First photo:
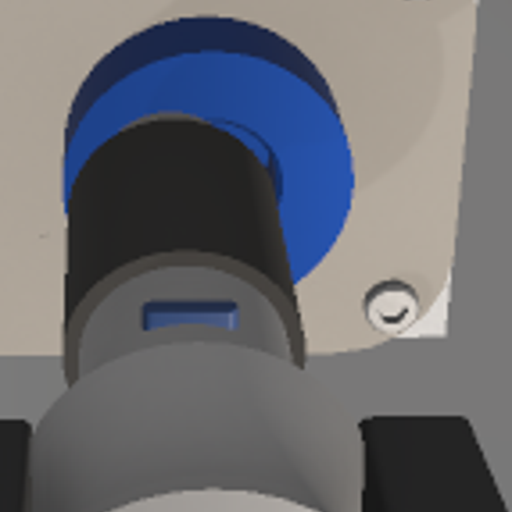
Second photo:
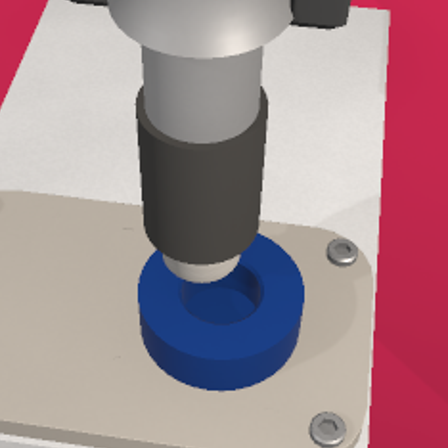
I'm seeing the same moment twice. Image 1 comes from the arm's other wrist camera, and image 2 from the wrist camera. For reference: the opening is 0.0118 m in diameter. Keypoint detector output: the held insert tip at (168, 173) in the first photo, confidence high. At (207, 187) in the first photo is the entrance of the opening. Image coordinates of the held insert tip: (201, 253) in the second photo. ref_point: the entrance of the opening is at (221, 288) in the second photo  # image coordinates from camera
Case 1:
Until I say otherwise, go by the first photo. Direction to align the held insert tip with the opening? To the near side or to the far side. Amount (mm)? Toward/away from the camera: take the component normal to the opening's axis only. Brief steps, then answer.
The first photo: tip at (168, 173), opening at (207, 187)
The second photo: tip at (201, 253), opening at (221, 288)
Let g be the gap along the axis, d the offset away from the first photo's camera, and s the offset to the right in the first photo
s ≈ -3.1 mm
In the first photo it looks -1.6 mm out along the axis: 0.44 g + 0.9 d + 0.02 s = -1.6
In the second photo it looks 5.2 mm out along the axis: 0.6 g - 0.8 d - 0.01 s = 5.2
Solving: g = 3.8 mm, d = -3.6 mm
=> 3.6 mm to the far side
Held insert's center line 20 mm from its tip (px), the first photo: (178, 290)
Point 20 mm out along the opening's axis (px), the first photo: (222, 302)
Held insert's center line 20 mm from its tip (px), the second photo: (201, 157)
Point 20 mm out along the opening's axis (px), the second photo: (224, 197)
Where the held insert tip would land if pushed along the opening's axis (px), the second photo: (201, 269)
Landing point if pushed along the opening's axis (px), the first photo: (166, 154)
